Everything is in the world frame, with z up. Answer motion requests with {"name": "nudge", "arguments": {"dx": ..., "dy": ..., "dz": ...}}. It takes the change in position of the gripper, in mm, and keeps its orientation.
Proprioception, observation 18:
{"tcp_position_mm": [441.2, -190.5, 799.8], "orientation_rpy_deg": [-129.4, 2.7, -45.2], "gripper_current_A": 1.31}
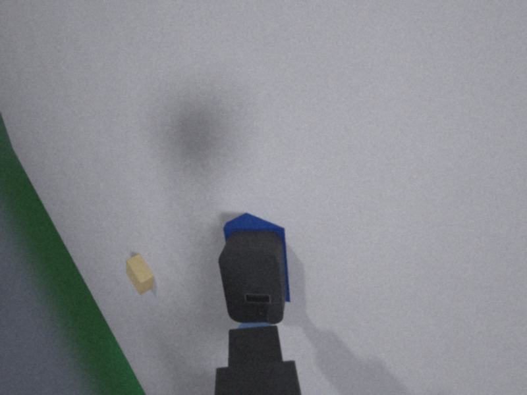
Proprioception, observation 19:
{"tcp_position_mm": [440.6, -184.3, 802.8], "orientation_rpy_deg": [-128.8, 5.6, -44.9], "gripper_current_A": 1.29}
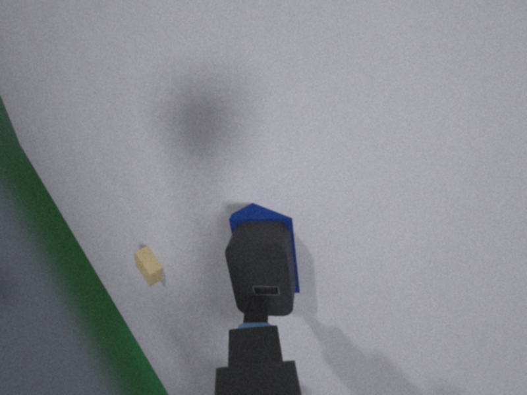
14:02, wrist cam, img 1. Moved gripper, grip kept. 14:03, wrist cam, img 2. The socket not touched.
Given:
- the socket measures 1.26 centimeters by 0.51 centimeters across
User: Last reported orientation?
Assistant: [-128.8, 5.6, -44.9]
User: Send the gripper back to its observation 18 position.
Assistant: {"name": "nudge", "arguments": {"dx": 0.6, "dy": -6.2, "dz": -3.0}}
